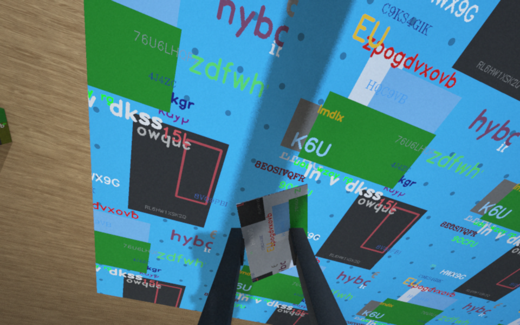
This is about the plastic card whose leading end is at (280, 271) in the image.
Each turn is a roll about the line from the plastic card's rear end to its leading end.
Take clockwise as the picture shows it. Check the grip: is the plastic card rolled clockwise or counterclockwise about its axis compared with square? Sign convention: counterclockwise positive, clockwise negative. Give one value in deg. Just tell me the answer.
18

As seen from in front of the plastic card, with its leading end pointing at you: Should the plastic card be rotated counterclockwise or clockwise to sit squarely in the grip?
counterclockwise

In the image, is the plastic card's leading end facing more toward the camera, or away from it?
away

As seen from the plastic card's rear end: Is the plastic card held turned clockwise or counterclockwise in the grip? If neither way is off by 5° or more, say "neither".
counterclockwise
